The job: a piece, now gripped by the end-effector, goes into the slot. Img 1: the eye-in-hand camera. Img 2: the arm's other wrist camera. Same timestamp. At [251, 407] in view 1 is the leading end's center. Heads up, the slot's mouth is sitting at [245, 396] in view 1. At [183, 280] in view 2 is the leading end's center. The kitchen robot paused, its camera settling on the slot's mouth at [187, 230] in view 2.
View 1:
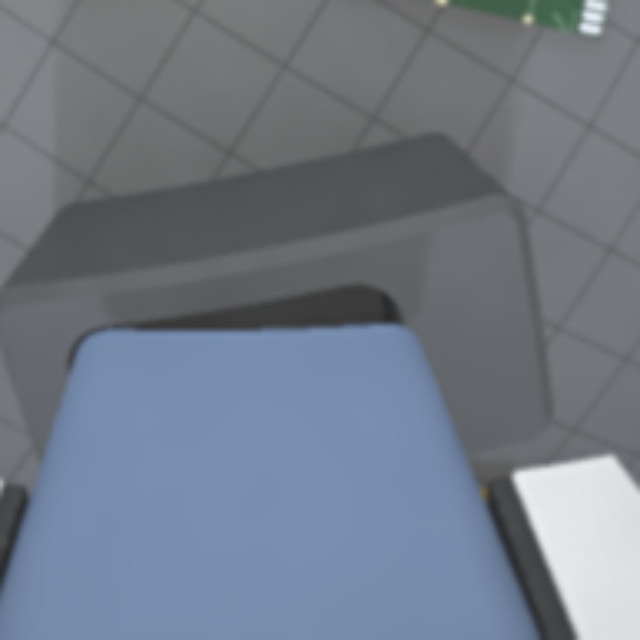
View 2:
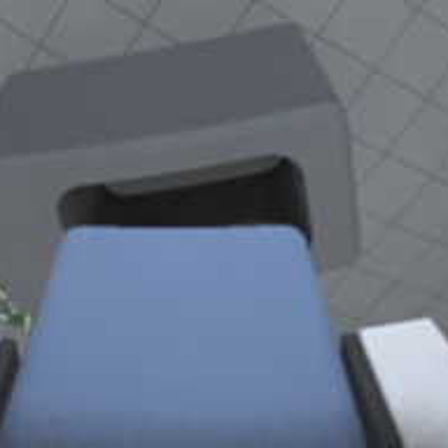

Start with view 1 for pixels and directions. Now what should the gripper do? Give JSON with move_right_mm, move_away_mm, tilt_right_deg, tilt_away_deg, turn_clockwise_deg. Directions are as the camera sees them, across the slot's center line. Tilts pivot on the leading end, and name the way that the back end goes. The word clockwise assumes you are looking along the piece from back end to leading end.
{"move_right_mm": -0.7, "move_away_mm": 3.6, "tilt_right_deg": -1, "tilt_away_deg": -5, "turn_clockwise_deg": -11}
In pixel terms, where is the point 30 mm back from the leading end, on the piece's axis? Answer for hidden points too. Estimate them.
[258, 588]
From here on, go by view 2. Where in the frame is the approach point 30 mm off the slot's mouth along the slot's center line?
[190, 362]
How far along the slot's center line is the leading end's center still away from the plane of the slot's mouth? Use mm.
9.2 mm
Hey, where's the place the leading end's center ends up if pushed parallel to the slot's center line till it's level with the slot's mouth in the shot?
[182, 245]
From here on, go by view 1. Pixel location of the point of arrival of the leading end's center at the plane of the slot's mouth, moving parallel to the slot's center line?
[250, 372]
